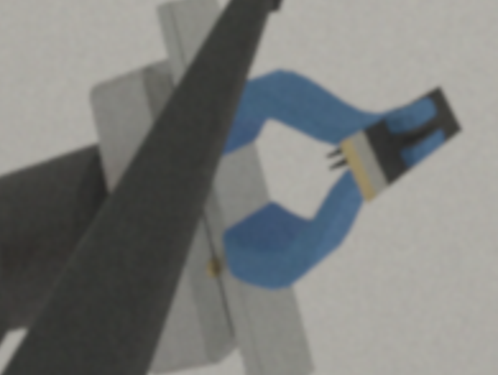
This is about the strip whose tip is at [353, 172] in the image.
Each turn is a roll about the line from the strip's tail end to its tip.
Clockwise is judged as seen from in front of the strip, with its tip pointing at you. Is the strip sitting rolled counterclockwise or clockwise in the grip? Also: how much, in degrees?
counterclockwise, 10°
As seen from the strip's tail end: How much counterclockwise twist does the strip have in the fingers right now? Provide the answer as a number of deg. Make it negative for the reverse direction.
-10
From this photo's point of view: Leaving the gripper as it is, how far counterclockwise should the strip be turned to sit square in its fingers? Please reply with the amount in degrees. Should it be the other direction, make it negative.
-10
